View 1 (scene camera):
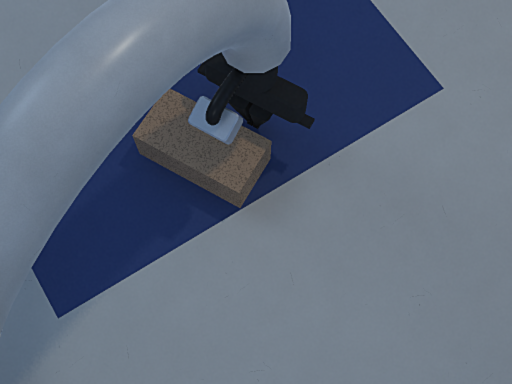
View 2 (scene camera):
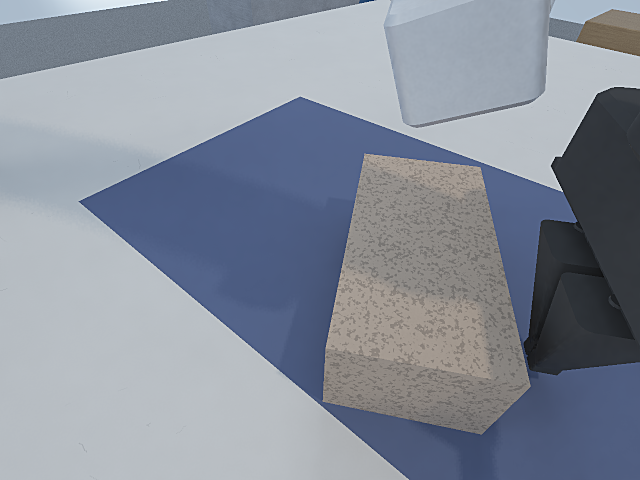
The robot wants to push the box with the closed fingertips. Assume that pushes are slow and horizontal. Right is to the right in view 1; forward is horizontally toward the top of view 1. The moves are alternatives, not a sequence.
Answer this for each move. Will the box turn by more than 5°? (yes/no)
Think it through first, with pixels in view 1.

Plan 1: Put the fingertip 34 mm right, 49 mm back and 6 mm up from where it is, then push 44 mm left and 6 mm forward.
Center of mass: (203, 147)
Path: (286, 160) to (246, 155)
Looking along the push, its line passes 2 mm right of the center of mass.
That leaves almost no lever to turn it.
Answer: no

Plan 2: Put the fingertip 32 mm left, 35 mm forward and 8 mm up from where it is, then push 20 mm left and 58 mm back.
Center of mass: (203, 147)
Path: (227, 90) to (208, 137)
Looking along the push, its line passes 1 mm right of the center of mass.
That leaves almost no lever to turn it.
Answer: no

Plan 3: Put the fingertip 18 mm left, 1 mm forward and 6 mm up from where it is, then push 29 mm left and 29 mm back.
Center of mass: (203, 147)
Path: (238, 119) to (212, 142)
Looking along the push, its line passes 1 mm right of the center of mass.
That leaves almost no lever to turn it.
Answer: no

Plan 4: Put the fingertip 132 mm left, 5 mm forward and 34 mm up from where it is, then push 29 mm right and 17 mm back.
Center of mass: (203, 147)
Path: (132, 103) to (159, 117)
The line of the push goes through the center of mass.
That leaves almost no lever to turn it.
Answer: no

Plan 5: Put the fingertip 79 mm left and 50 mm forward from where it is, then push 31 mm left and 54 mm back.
Center of mass: (203, 147)
Path: (186, 83) to (157, 125)
Looking along the push, its line passes 63 mm right of the center of mass.
Pushing on the right turns it counterclockwise.
Answer: yes

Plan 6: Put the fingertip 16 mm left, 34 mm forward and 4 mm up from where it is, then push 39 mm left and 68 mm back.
Center of mass: (203, 147)
Path: (241, 93) to (205, 148)
Looking along the push, its line passes 1 mm right of the center of mass.
That leaves almost no lever to turn it.
Answer: no

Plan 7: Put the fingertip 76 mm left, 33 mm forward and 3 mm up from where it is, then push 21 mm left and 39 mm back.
Center of mass: (203, 147)
Path: (188, 95) to (168, 126)
Looking along the push, its line passes 51 mm right of the center of mass.
Pushing on the right turns it counterclockwise.
Answer: yes

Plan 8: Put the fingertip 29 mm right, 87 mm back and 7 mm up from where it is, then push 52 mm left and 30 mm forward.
Center of mass: (203, 147)
Path: (282, 192) to (234, 166)
The line of the push goes through the center of mass.
That leaves almost no lever to turn it.
Answer: no
